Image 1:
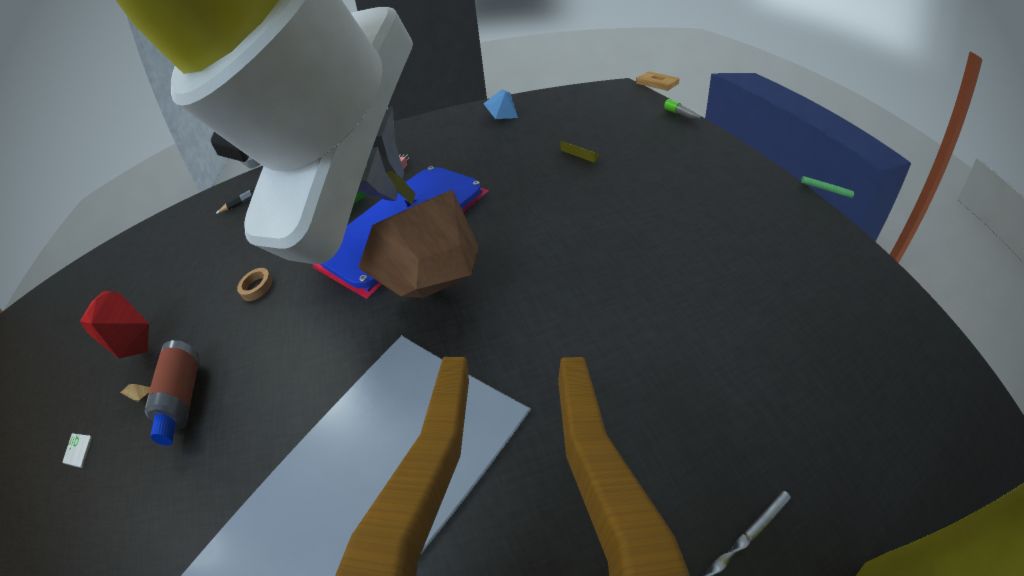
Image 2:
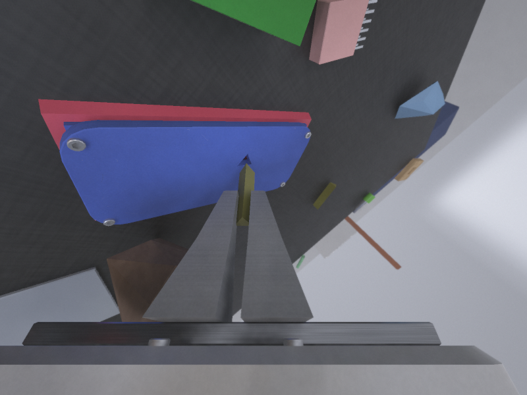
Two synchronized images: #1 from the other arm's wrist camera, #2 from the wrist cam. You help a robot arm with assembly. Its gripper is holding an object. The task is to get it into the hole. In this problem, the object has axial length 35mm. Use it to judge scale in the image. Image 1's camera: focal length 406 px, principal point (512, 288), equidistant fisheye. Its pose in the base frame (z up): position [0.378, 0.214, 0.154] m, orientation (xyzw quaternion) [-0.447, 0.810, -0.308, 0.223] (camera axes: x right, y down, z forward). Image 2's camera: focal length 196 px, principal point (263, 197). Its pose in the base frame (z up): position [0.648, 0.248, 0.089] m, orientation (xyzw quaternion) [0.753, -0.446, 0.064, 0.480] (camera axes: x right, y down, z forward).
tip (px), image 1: (410, 199)
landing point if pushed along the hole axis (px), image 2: (243, 165)
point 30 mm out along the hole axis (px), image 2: (273, 199)
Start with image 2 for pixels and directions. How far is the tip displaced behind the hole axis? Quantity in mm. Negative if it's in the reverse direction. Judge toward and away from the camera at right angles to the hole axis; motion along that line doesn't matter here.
1.5
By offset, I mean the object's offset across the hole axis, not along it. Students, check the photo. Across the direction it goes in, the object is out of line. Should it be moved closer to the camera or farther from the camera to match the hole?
Closer
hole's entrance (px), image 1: (409, 202)
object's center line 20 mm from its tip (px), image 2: (244, 197)
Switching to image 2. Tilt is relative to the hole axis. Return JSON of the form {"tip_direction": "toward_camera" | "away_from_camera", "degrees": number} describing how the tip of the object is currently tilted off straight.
{"tip_direction": "away_from_camera", "degrees": 15}
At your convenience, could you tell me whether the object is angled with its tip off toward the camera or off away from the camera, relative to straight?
Away
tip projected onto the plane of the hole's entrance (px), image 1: (411, 203)
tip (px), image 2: (246, 169)
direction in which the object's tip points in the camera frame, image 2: [0.00, -0.80, 0.60]
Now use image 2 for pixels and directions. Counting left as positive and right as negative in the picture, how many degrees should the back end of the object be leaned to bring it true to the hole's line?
-27°
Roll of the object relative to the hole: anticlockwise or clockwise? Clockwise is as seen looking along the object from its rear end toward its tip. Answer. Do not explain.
anticlockwise
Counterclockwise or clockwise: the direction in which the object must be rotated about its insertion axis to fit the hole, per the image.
clockwise
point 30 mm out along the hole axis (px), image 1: (402, 165)
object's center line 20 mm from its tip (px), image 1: (398, 186)
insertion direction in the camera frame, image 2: [-0.50, -0.72, 0.48]
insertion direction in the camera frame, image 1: [0.02, 0.67, 0.74]
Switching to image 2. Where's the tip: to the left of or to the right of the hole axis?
left
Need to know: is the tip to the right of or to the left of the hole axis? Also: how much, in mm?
left, 2.0 mm
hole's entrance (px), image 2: (245, 161)
